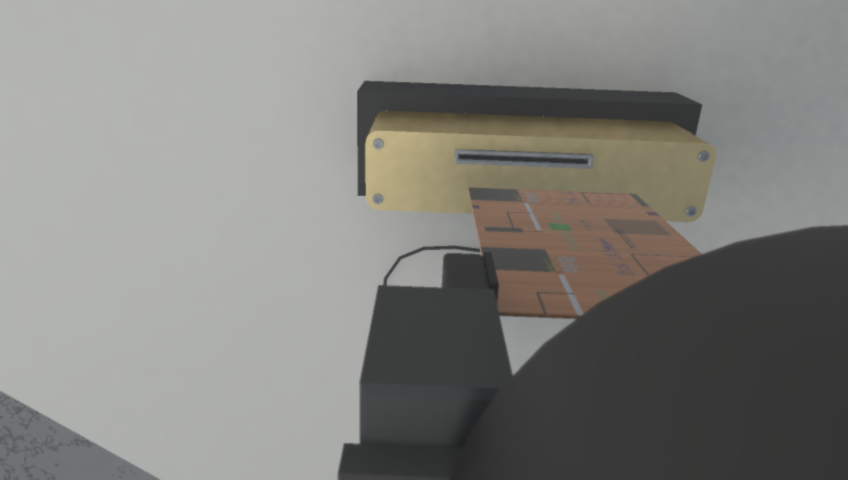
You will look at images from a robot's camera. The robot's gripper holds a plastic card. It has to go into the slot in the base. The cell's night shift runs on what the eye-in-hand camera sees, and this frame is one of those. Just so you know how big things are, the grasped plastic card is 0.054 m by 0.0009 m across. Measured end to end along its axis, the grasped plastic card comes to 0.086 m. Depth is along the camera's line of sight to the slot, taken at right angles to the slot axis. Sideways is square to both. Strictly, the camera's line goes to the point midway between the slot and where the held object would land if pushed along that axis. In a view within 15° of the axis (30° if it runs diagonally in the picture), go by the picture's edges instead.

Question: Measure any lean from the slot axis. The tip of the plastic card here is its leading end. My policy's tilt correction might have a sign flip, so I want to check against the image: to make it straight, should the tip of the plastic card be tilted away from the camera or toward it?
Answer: The tip should be tilted toward the camera.
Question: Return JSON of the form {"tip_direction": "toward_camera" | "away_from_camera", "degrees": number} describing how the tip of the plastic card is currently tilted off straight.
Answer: {"tip_direction": "away_from_camera", "degrees": 2}
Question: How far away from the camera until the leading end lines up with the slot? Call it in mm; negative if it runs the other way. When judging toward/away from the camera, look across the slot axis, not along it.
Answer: 6.2
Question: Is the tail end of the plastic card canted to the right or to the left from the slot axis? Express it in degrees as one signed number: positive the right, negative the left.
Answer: 1
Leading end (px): (551, 191)
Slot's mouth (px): (523, 159)
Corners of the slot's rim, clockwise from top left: (459, 154), (588, 159), (587, 164), (459, 159)
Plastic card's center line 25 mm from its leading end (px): (567, 216)
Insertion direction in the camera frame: [0.02, -0.40, 0.92]
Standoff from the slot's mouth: 63.3 mm
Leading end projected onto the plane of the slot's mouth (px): (524, 143)
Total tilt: 2 degrees
